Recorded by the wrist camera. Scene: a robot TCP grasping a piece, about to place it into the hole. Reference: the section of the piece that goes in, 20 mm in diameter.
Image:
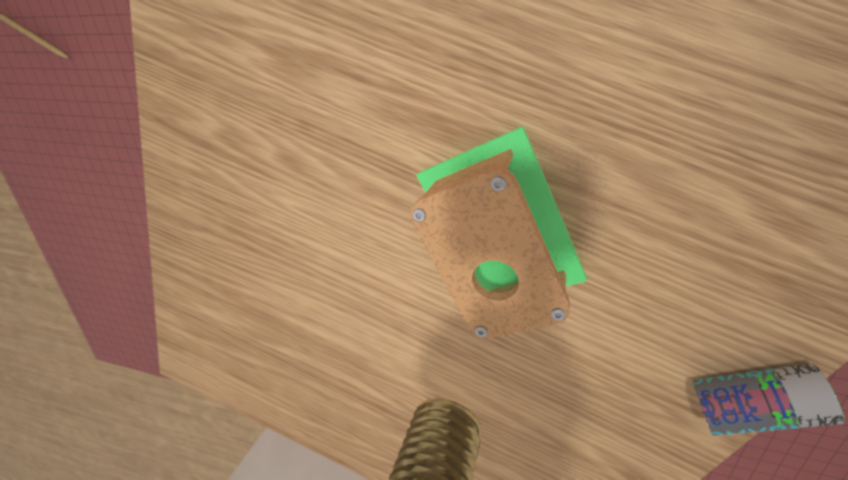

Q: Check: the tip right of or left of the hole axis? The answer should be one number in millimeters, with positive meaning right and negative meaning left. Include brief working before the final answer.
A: Tip at [448, 422], hole at [495, 280]
Gap along the axis ≈ 75.7 mm
Pushed straight in, it lands at [491, 279]
Its miss has a component of 3.8 px left
Scale that way ≈ 2.35 px/mm
Offset = 3.8 / 2.35 = 1.6 mm
Answer: -1.6
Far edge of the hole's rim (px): [489, 299]
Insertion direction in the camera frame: [0.30, -0.45, 0.84]
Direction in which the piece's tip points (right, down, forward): [0.30, -0.45, 0.84]
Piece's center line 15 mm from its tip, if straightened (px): [433, 471]
